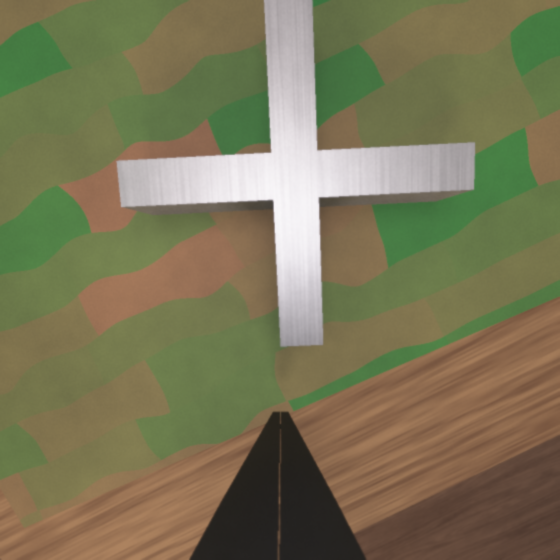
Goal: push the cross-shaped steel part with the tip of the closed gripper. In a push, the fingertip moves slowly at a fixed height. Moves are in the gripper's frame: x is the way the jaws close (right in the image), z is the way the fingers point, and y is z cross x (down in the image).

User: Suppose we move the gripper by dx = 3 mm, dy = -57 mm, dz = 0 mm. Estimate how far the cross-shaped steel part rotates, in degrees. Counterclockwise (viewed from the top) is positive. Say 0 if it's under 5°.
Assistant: 0

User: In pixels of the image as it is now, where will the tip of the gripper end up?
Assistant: [289, 297]
